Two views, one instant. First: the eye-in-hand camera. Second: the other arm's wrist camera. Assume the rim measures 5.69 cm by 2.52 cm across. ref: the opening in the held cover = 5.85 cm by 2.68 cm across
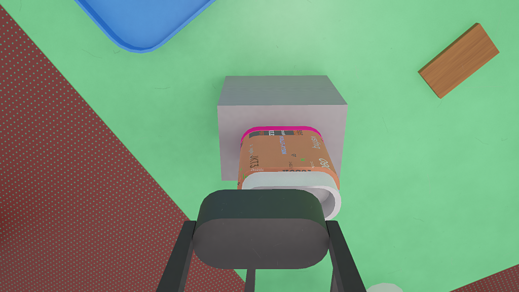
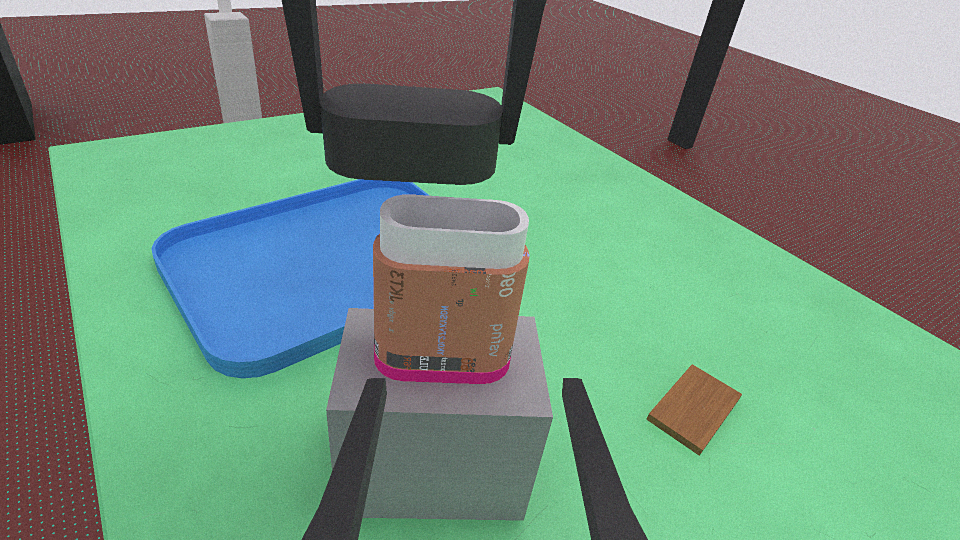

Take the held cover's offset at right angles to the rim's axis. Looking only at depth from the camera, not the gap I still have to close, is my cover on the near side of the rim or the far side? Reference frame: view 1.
It's on the near side.

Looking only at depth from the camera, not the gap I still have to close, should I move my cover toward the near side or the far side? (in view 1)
Toward the far side.

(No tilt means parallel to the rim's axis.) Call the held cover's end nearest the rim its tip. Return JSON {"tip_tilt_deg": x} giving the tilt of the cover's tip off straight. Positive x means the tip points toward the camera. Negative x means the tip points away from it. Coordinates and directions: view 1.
{"tip_tilt_deg": 2}

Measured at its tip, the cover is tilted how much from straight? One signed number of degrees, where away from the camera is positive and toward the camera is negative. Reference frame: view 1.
-2°

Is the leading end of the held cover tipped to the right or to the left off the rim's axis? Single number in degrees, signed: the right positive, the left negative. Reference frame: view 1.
+1

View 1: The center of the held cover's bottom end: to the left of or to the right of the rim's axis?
left

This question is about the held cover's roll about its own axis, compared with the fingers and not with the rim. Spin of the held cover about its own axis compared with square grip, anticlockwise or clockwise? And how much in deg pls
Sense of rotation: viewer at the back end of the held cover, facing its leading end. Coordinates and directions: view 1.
0 degrees

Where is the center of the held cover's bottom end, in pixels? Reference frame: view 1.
(260, 213)

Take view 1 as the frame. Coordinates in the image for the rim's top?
(291, 204)

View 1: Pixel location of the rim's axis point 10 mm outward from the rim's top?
(292, 215)

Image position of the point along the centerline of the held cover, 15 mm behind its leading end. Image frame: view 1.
(260, 233)

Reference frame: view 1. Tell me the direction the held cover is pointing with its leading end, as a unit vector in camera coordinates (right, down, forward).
[0.00, -0.47, 0.88]

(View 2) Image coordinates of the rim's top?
(455, 213)

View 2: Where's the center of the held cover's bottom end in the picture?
(411, 161)

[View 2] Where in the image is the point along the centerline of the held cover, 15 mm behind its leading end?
(412, 123)

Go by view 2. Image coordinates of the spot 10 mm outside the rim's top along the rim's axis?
(457, 190)

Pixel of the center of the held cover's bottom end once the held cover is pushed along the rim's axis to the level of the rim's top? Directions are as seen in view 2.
(410, 201)

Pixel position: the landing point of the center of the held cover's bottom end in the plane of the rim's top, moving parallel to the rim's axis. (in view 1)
(260, 194)
